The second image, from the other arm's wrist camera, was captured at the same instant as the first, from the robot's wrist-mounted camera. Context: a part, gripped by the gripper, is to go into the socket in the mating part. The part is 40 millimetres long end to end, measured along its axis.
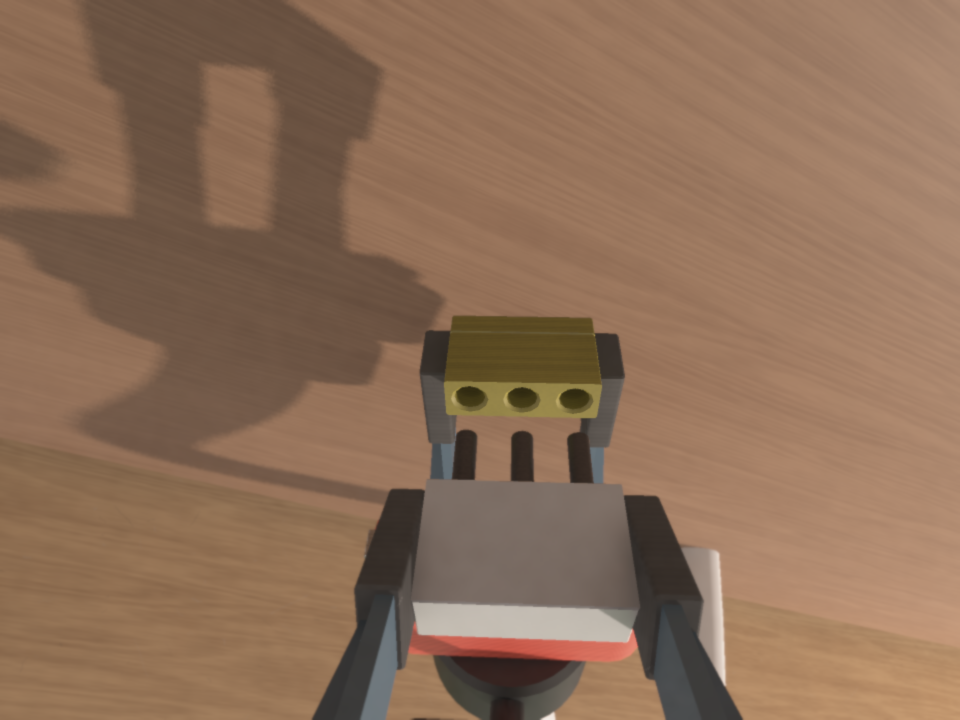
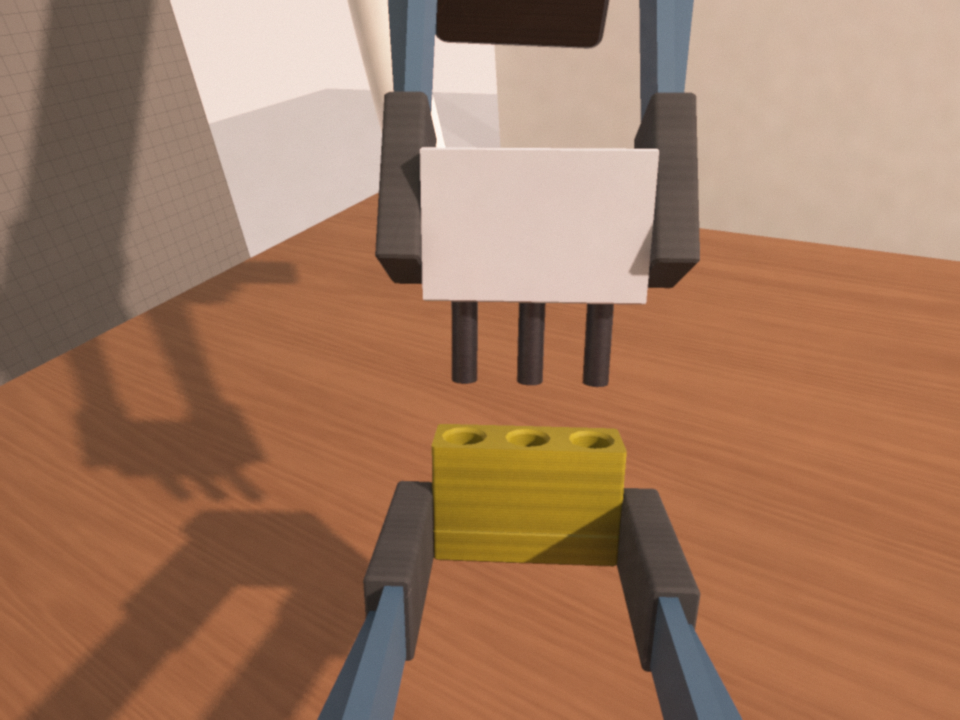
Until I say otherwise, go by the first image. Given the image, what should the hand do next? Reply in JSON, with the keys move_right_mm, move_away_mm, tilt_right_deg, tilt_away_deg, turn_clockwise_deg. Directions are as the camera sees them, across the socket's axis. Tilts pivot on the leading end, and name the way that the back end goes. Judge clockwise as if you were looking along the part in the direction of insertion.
{"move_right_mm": 0.0, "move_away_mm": 0.0, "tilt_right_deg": 0, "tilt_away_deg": 0, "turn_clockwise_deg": 0}

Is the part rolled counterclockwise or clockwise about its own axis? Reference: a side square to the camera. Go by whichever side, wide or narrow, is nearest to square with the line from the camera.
Clockwise

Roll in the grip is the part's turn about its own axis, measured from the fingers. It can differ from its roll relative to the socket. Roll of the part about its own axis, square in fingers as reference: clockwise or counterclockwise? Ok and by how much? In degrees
0 degrees
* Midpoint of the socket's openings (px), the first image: (521, 400)
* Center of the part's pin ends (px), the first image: (522, 437)
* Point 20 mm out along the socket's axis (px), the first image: (522, 471)
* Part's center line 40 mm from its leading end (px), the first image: (523, 621)
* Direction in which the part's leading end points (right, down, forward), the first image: [0.04, -0.69, 0.73]
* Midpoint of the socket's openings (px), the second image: (527, 437)
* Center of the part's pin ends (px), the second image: (529, 381)
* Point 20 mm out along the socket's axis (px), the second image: (531, 334)
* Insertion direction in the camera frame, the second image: [-0.01, 0.96, 0.28]
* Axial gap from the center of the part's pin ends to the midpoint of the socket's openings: 1.11 cm
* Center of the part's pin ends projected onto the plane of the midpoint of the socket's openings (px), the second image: (527, 437)
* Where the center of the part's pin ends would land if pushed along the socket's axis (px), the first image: (521, 400)
